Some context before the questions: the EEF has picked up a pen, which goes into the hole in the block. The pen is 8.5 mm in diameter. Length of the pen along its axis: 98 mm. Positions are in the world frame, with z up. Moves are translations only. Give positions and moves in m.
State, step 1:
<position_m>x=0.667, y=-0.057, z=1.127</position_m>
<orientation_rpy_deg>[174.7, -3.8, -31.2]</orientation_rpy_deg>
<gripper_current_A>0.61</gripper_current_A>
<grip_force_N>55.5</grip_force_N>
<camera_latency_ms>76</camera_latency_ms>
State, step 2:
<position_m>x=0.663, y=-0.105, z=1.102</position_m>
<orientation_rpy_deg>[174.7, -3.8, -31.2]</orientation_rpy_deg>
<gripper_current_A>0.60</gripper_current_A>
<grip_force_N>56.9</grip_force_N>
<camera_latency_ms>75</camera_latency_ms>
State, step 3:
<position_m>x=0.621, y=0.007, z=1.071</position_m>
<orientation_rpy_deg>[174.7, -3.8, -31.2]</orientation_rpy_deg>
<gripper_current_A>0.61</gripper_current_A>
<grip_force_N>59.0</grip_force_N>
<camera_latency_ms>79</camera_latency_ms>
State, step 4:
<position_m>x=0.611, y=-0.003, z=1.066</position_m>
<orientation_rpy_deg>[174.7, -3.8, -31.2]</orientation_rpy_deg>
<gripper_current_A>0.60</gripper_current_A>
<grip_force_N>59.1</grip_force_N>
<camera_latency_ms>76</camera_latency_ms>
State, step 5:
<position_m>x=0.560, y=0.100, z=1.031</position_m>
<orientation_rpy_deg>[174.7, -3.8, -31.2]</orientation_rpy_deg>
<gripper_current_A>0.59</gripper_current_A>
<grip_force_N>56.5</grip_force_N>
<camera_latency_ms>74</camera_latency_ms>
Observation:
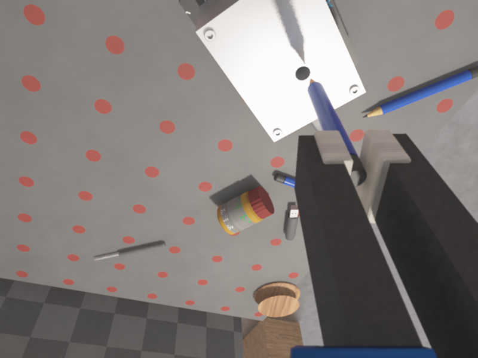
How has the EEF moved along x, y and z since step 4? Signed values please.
x=-0.051, y=0.103, z=-0.035

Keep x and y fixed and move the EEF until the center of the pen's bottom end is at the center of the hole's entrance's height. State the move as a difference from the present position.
x=0.000, y=0.000, z=-0.008
